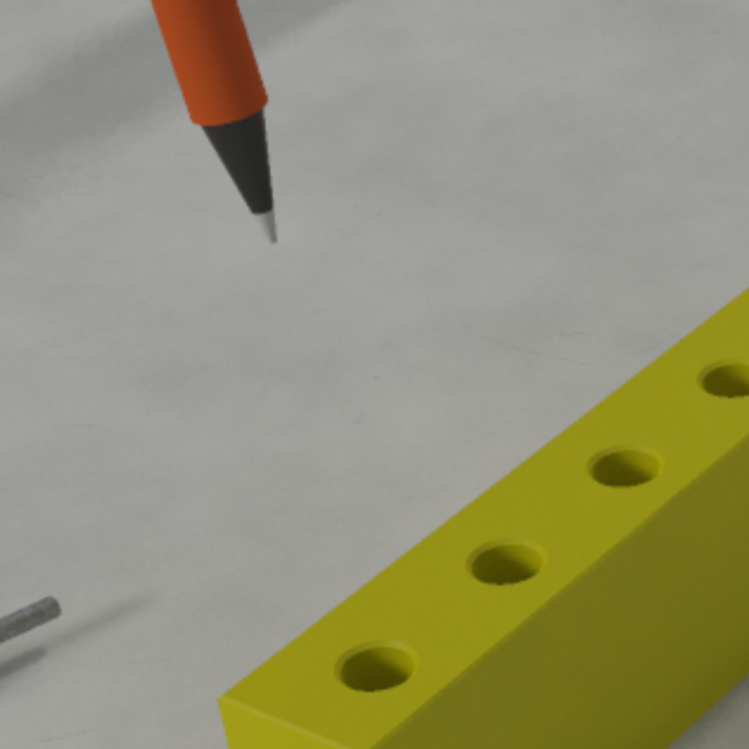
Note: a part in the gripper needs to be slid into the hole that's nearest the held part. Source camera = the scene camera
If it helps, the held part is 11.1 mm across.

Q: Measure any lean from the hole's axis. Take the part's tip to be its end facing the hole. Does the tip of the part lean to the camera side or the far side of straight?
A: It leans to the camera side, by 7°.
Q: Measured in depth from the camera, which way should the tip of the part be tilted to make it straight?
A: Away from the camera
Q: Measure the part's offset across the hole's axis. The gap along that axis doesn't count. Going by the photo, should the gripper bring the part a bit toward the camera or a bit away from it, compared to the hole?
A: A bit away from the camera, 2.5 mm.
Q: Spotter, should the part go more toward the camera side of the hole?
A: No
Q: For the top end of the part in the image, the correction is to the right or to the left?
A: right
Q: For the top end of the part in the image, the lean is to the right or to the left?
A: left
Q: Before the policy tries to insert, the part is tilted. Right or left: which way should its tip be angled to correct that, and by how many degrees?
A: Left, 7 degrees
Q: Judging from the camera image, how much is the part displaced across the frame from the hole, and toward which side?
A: 3.6 mm toward the left
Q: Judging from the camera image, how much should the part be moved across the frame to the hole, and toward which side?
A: 3.6 mm toward the right
